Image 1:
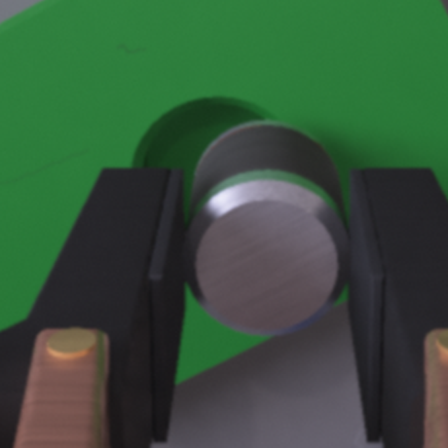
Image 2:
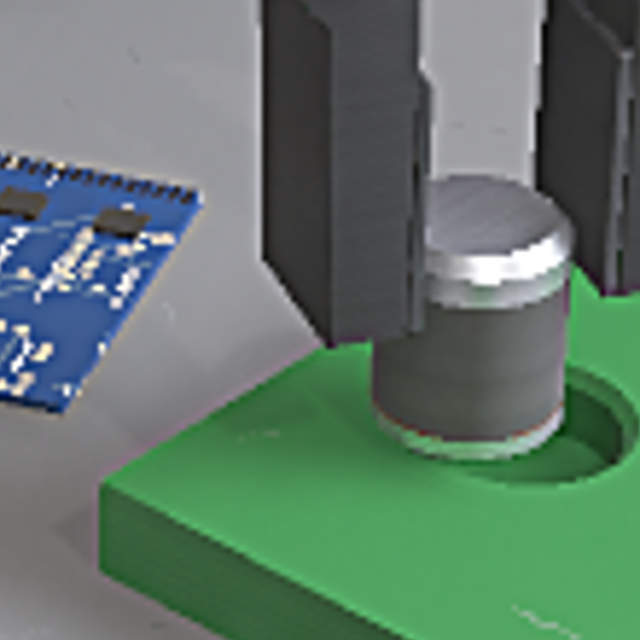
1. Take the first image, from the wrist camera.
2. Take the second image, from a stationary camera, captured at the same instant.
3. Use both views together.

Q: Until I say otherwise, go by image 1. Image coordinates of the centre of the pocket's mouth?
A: (218, 181)
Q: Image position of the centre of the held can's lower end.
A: (266, 184)
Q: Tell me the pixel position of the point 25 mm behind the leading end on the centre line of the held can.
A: (266, 254)
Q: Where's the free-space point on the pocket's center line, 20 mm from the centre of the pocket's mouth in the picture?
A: (213, 234)
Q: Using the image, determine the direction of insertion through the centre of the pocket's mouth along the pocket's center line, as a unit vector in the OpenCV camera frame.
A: [0.00, -0.23, 0.97]
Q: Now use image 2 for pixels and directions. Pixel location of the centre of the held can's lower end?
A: (464, 420)
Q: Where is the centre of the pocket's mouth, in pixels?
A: (522, 419)
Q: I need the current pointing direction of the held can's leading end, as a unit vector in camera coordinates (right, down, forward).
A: [-0.04, 0.90, 0.42]
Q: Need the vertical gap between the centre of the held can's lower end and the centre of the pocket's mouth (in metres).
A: 0.0015 m
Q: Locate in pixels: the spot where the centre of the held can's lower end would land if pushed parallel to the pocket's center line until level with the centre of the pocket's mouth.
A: (463, 430)
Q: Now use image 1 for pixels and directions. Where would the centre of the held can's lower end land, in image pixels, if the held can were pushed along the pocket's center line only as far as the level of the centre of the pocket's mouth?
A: (266, 181)
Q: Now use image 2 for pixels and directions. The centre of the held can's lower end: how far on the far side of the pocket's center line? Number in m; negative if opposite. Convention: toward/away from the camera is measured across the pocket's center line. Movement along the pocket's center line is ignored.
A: -0.0033
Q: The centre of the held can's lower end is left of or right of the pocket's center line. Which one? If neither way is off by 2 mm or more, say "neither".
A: Left
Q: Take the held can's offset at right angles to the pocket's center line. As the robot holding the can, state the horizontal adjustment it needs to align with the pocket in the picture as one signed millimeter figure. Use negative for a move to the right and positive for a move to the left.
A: -7.0 mm
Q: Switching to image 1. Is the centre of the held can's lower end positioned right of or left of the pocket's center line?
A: Right
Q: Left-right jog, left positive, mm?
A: 7.7 mm
